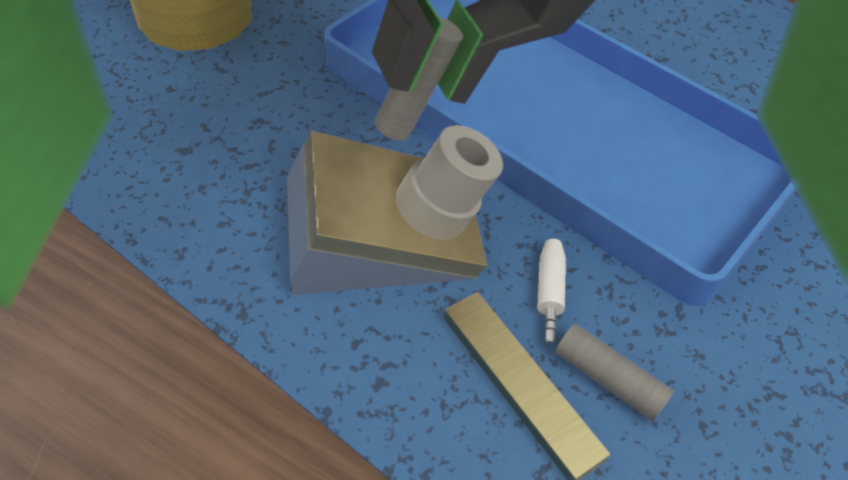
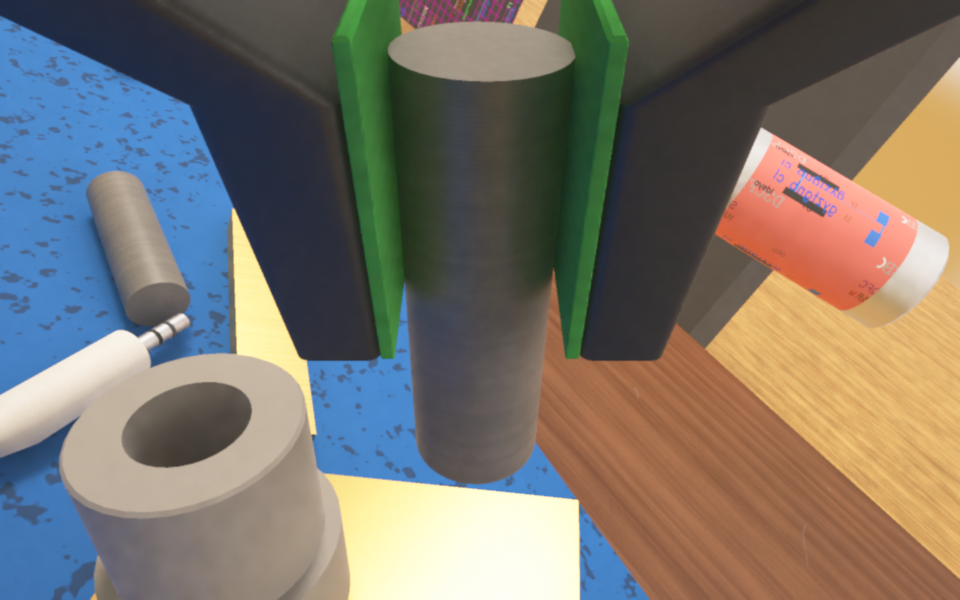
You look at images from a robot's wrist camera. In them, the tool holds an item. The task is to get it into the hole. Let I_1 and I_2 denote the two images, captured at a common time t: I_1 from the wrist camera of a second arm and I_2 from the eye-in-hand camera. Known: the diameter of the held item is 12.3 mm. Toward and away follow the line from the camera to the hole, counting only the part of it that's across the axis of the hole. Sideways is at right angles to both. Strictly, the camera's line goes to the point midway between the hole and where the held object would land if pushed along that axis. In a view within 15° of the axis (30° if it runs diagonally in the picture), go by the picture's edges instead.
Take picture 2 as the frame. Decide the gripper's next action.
Swing the item's tail end 5° farther from the camera, pivoting on its tip. Shift the item 29 mm left and 12 mm farther from the camera. Then guide it straight in.
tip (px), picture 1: [392, 127]
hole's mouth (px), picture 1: [472, 151]
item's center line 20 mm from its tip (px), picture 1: [417, 78]
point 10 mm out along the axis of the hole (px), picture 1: [486, 131]
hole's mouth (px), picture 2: [188, 421]
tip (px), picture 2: [475, 433]
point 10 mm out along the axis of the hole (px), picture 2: [165, 347]
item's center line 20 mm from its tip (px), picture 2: [478, 276]
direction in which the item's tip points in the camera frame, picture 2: [-0.02, 0.78, 0.62]
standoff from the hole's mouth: 2 mm
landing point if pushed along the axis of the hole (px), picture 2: [475, 446]
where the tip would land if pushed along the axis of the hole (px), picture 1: [389, 131]
